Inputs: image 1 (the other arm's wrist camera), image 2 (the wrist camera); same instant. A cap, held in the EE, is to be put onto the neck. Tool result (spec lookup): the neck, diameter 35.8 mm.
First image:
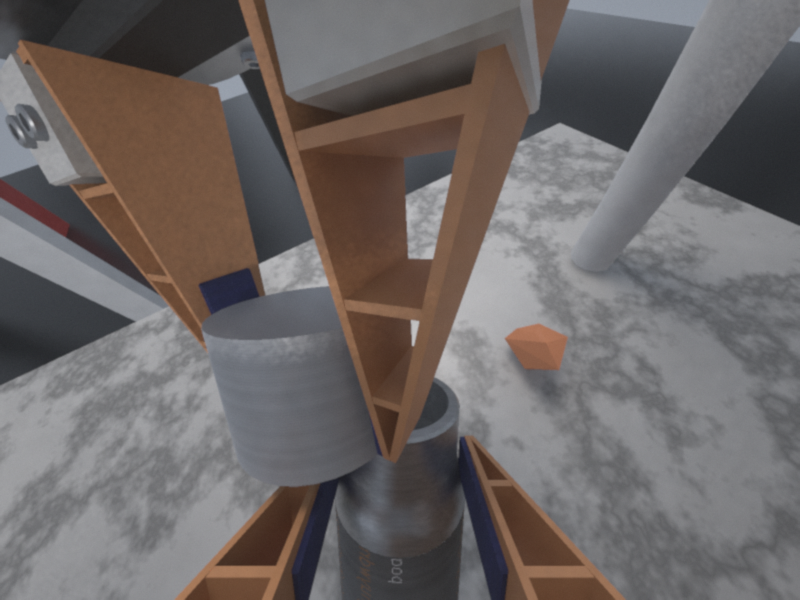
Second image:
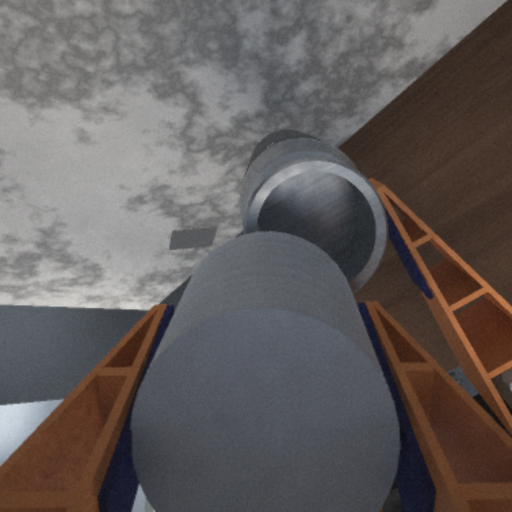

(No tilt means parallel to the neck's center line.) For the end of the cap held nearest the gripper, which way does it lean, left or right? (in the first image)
left

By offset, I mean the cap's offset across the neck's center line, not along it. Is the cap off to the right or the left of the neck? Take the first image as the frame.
It's off to the left.

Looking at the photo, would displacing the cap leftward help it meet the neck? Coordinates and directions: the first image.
No

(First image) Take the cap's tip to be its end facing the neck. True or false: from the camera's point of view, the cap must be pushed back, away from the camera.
True

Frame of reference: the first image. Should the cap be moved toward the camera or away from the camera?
away from the camera

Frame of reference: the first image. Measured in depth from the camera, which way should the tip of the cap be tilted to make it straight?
Toward the camera

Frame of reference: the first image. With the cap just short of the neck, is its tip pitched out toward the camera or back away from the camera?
Back away from the camera
